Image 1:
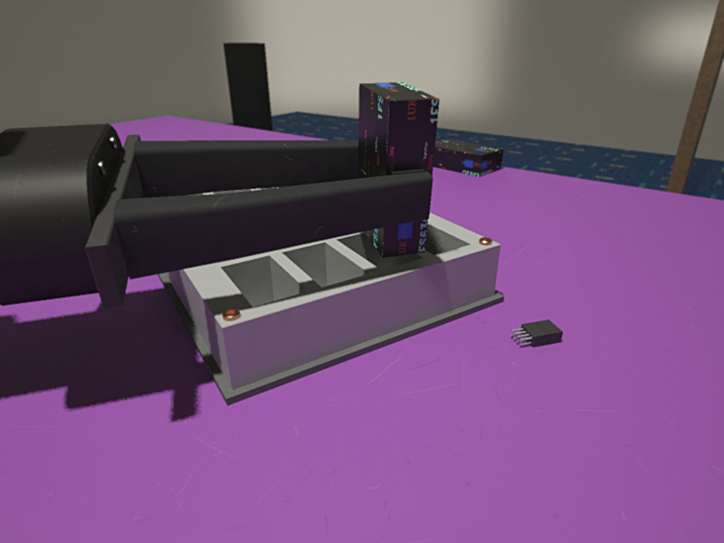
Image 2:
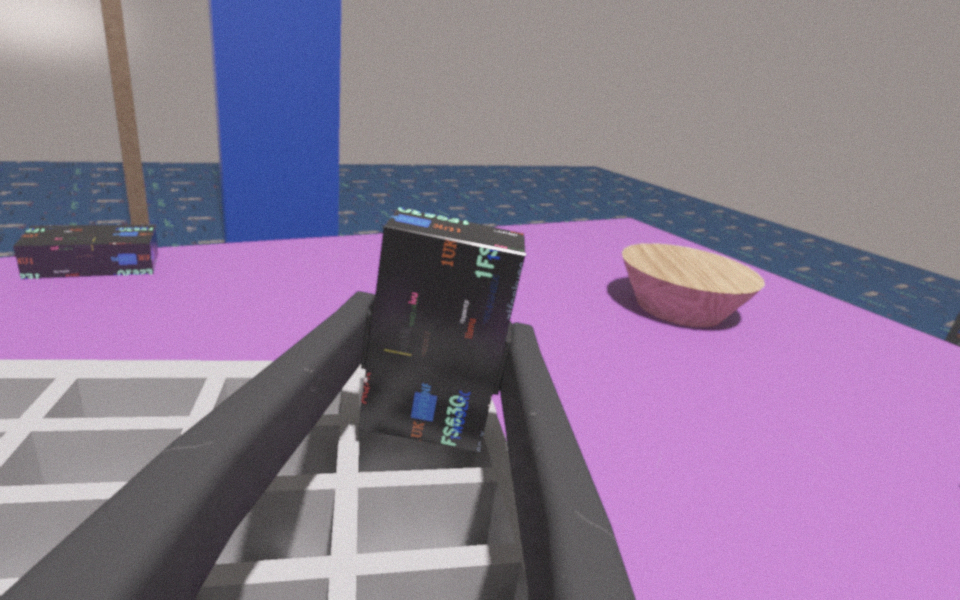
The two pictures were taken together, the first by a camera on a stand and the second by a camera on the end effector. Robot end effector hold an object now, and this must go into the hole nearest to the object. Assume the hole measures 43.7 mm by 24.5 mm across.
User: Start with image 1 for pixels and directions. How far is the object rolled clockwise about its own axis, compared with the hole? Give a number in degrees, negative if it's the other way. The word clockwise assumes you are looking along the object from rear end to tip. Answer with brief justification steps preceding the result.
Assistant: Across its tip, its midline runs from (368, 239) to (408, 234)
Matched to the hole, that would run from (371, 241) to (406, 232)
So it's rolled about 14° clockwise
Answer: 14
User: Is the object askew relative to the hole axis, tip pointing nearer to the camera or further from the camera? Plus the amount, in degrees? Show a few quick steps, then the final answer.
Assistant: If it were straight, the object would be seen about 68° from end-on
It's seen about 64° from end-on
Its rear end leans 68 - 64 = 4° nearer to the camera, so its tip points further from the camera
Answer: 4° further
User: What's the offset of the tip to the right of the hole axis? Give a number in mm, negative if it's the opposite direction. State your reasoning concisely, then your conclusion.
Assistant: Tip at (389, 236), hole at (377, 248)
Gap along the axis ≈ 4.8 mm
Pushed straight in, it lands at (389, 245)
Its miss has a component of 11.1 px to the right
Scale that way ≈ 1.96 px/mm
Offset = 11.1 / 1.96 = 5.7 mm
Answer: 5.7
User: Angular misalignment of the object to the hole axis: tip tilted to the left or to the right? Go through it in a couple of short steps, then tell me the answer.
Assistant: Tip at (389, 236)
50 mm back along its center line: (394, 138)
If it were straight, that would be at (390, 136)
The difference has a component of 3.5 px to the right
At about 2.18 px/mm, that's 3.5 / 2.18 = 1.6 mm
Its rear end leans asin(1.6 / 50) = 2° that way, so its tip points to the left
Answer: Left
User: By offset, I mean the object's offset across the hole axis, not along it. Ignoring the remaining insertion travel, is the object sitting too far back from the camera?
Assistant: Yes.
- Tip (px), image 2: (423, 421)
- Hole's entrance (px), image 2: (423, 445)
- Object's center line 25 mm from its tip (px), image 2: (434, 360)
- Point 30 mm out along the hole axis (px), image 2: (430, 370)
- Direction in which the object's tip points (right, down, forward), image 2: [-0.19, 0.90, 0.39]
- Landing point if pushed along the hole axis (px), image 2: (422, 433)
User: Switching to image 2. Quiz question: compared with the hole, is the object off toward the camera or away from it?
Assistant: Away from it
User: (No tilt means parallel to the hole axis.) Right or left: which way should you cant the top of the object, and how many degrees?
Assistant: Left, 4 degrees
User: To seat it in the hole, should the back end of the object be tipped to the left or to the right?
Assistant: left
